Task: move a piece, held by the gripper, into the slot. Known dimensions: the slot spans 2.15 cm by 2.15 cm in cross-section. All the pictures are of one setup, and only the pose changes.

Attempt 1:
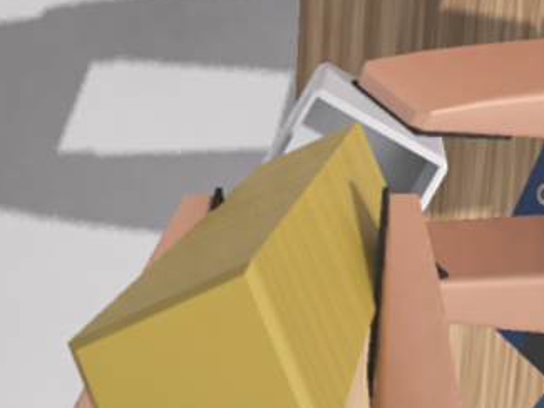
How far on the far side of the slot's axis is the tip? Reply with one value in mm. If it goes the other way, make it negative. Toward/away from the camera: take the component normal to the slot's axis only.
-2.4
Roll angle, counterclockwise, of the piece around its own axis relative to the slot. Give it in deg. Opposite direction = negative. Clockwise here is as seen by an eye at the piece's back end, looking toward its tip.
-36
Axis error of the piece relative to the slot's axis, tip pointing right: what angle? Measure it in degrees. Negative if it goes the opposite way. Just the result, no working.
5
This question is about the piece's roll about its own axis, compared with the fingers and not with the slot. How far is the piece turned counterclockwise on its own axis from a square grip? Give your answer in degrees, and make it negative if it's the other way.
24
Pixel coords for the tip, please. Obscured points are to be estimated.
(330, 192)
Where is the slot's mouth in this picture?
(342, 193)
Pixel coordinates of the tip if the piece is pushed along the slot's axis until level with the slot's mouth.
(333, 176)

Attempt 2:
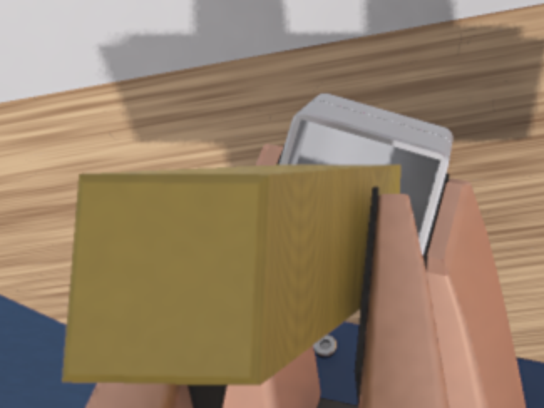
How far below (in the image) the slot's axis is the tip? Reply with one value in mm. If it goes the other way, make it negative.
0.3
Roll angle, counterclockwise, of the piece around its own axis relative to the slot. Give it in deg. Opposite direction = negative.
16
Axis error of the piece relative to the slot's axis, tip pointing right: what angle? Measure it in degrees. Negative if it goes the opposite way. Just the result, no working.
4
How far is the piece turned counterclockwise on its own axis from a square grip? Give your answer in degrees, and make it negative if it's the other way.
0
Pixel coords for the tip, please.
(346, 220)
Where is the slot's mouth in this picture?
(350, 211)
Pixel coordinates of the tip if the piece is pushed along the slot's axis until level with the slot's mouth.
(349, 213)

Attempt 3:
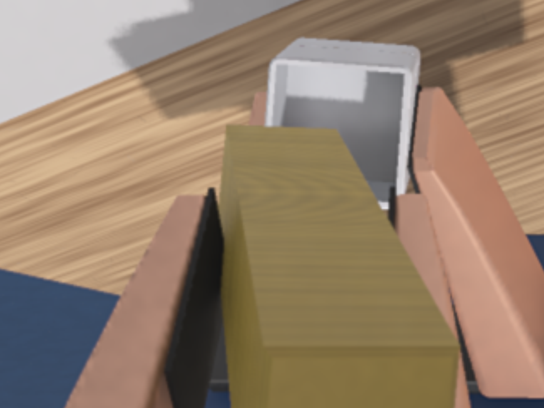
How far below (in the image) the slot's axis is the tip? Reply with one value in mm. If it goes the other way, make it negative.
0.5
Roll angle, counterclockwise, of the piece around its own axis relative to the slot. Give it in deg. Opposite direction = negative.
-1
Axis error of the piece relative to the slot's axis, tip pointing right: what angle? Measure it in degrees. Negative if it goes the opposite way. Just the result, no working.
-15
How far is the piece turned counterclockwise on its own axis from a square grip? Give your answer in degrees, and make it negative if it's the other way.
-6
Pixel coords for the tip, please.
(276, 180)
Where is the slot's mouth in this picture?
(335, 133)
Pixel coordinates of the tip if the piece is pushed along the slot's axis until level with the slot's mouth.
(307, 135)

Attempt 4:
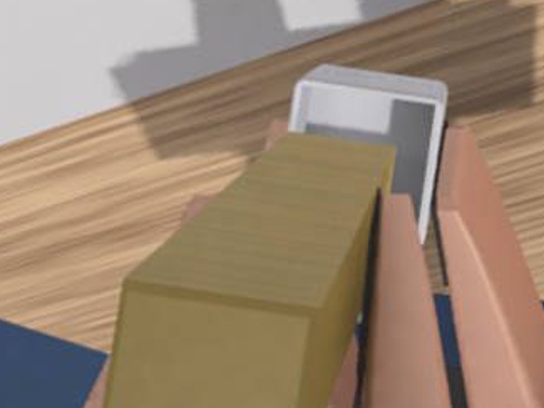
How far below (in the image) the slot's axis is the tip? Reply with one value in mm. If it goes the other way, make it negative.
1.1
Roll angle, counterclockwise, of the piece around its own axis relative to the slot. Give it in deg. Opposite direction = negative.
0
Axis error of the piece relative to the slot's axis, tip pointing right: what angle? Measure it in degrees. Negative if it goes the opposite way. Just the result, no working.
0
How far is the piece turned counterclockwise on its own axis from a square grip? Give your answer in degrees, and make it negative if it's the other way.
-8
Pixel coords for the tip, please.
(334, 192)
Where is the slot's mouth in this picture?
(358, 163)
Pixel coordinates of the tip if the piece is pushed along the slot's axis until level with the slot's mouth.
(349, 170)

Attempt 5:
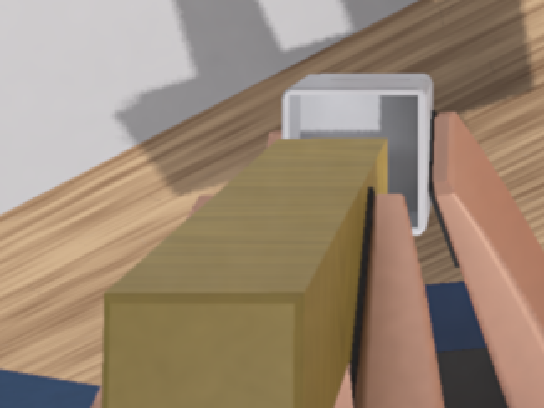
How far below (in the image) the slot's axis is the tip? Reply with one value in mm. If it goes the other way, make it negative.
0.0
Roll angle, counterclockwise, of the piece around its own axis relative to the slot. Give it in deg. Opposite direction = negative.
0
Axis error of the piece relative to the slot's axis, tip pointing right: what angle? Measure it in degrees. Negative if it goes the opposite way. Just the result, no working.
0
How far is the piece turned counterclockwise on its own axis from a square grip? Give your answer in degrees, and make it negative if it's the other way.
0
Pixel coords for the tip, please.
(333, 192)
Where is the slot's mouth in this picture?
(353, 161)
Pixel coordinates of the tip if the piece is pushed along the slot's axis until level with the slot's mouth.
(353, 161)

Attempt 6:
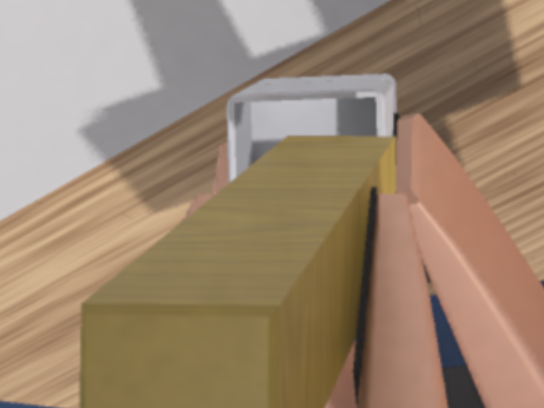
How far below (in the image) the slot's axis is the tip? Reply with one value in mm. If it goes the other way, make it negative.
0.9
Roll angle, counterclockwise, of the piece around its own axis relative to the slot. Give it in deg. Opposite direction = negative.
-2
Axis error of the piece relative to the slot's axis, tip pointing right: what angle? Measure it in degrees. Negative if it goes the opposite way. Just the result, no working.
2
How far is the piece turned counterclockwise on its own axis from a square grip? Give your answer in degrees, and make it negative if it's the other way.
0
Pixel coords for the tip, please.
(342, 190)
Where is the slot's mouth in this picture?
(307, 172)
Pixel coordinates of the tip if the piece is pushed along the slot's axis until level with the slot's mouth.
(349, 178)

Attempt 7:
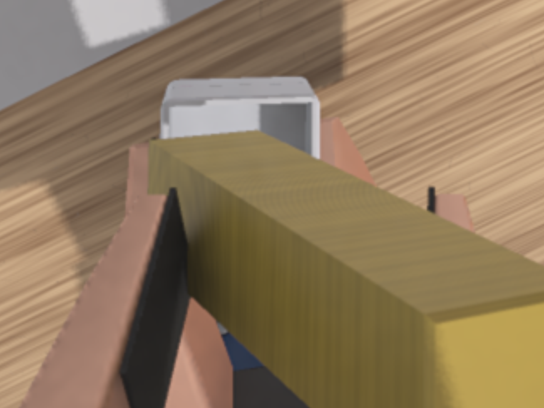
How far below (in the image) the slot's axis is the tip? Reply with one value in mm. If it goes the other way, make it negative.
-1.0
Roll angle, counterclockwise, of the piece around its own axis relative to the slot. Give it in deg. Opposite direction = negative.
0
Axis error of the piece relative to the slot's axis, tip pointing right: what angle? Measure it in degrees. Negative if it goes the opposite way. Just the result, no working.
-19
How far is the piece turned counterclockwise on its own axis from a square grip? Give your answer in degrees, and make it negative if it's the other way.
-1
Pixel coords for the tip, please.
(201, 189)
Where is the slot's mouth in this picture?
(240, 175)
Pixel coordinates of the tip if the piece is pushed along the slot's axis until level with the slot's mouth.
(202, 170)

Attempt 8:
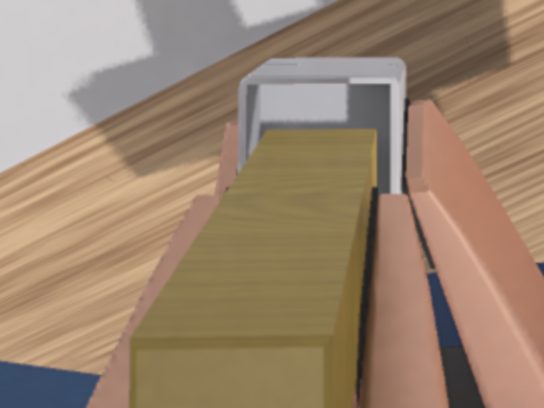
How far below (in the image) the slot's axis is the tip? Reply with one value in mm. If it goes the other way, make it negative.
2.4
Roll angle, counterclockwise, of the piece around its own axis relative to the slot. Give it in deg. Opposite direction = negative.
0
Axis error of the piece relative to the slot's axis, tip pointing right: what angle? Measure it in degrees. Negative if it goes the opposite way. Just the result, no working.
-1
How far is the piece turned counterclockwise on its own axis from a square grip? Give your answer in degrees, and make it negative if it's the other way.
0
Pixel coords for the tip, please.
(322, 183)
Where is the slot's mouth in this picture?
(318, 156)
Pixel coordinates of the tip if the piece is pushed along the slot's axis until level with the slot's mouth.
(327, 173)
